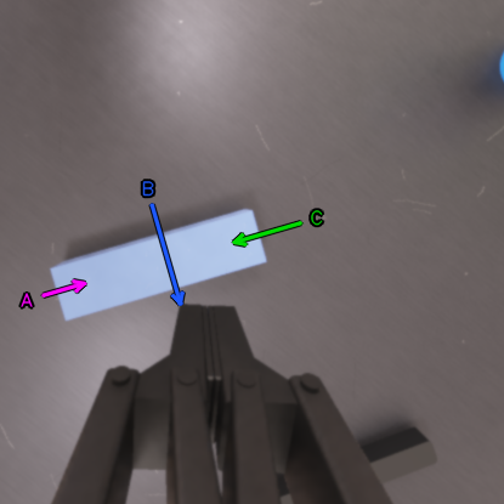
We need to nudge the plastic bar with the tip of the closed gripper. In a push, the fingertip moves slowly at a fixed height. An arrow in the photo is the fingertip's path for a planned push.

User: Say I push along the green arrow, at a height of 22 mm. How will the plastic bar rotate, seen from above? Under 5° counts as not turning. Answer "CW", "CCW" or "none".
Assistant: none
